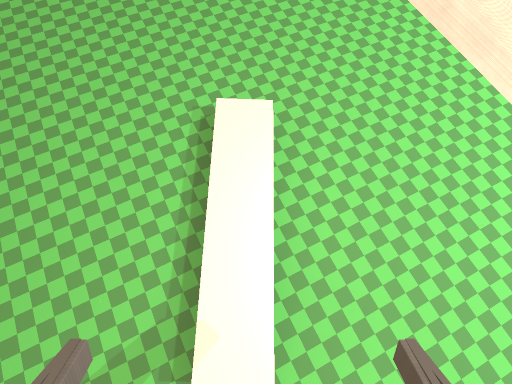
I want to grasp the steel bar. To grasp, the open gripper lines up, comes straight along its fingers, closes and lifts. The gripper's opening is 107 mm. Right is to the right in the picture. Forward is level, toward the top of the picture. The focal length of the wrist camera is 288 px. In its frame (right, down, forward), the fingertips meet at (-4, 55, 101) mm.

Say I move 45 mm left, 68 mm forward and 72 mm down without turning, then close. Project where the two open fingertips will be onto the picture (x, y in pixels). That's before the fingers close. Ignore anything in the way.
(97, 219) and (259, 221)

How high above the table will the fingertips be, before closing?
16 mm

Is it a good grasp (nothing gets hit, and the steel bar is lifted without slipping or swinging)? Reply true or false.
false

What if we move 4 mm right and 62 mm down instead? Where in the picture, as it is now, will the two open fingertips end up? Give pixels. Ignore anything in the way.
(155, 334) and (349, 334)

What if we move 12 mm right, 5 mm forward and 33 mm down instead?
(156, 326) and (384, 326)

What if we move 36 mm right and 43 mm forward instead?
(203, 228) and (461, 231)

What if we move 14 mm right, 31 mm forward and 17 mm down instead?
(158, 265) and (396, 267)
